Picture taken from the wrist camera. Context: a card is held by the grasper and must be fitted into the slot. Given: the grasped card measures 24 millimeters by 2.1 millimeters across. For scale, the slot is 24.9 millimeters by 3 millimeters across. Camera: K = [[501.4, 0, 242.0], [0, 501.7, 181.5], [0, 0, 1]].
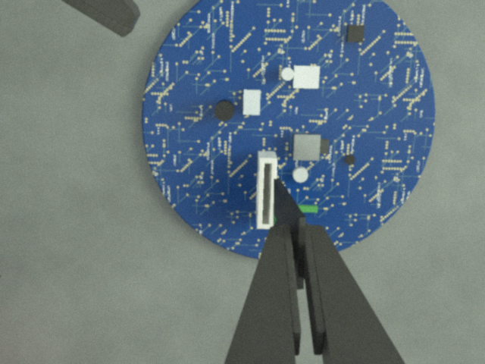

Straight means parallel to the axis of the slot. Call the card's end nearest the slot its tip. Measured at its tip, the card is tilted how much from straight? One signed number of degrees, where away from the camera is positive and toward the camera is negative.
-8°
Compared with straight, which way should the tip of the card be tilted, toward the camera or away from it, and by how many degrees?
Away from the camera, 8°
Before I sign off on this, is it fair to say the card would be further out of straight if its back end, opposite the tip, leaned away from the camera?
Yes
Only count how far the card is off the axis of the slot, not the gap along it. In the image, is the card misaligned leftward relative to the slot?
No
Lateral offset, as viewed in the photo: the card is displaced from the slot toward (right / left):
Right
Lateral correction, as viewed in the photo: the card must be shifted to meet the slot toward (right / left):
Left
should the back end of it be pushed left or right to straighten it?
left
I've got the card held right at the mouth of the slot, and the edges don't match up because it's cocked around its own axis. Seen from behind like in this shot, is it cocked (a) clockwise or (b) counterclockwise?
b
